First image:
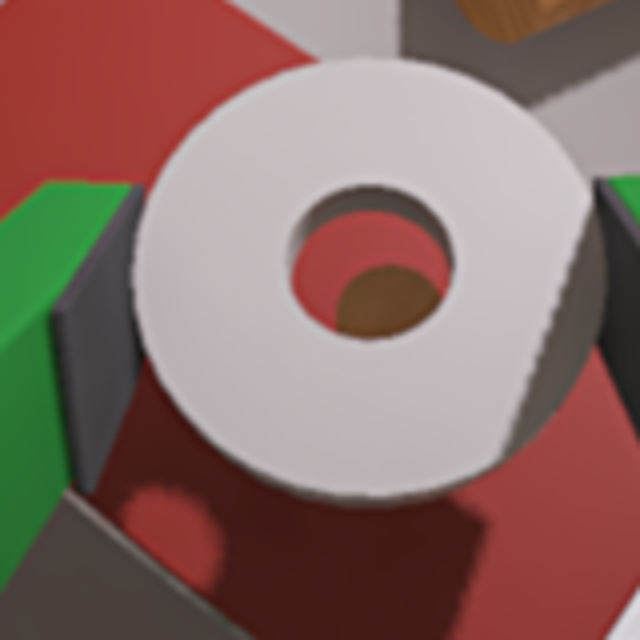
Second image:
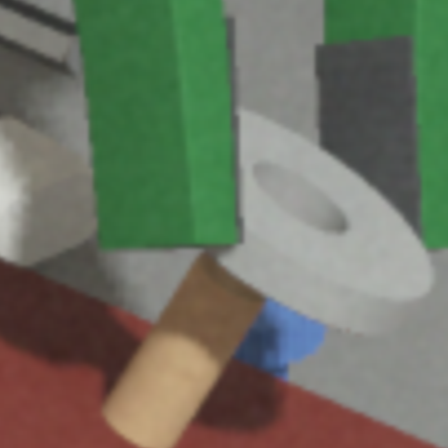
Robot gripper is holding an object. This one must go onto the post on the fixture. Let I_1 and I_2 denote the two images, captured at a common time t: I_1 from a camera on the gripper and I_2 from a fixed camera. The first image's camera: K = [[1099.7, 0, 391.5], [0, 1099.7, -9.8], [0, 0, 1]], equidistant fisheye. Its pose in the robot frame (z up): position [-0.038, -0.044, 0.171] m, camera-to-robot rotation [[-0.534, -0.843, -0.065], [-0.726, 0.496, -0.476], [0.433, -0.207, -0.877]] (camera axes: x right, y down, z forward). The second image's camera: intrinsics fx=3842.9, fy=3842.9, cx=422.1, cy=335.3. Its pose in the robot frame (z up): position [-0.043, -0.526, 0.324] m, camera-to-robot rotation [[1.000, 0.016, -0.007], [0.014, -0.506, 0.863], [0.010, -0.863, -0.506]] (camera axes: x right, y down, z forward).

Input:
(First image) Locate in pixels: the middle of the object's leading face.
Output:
[370, 284]
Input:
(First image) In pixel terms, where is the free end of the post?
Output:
[391, 316]
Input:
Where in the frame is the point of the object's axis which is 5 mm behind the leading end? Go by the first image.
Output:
[370, 265]
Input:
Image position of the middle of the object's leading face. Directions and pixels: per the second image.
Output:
[275, 234]
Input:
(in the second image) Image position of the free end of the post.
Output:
[233, 277]
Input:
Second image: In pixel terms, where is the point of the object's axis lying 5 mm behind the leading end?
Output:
[294, 205]
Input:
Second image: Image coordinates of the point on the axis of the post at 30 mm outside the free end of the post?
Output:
[348, 96]
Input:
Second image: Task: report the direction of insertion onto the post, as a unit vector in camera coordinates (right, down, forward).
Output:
[-0.52, 0.79, 0.33]
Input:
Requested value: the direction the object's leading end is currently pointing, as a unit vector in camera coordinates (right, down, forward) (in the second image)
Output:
[-0.54, 0.76, 0.35]
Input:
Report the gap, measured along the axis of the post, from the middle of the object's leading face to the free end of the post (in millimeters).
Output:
7.8 mm
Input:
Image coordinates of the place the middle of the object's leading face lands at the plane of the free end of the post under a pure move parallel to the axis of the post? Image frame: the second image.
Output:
[245, 280]
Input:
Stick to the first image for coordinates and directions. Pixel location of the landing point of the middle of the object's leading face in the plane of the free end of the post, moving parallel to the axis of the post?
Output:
[370, 308]
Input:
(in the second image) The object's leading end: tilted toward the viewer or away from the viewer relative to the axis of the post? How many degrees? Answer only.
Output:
away, 1°
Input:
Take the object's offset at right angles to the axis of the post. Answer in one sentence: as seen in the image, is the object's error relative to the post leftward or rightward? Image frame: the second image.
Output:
Its error is rightward.
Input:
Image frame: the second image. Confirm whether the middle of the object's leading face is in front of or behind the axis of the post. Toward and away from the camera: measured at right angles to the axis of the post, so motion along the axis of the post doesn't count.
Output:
behind
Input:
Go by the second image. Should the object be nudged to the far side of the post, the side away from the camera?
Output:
No
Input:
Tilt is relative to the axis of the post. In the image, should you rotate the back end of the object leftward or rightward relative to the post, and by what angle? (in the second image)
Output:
Leftward, 2°
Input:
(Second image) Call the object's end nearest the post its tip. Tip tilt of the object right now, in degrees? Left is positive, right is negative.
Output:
+2°
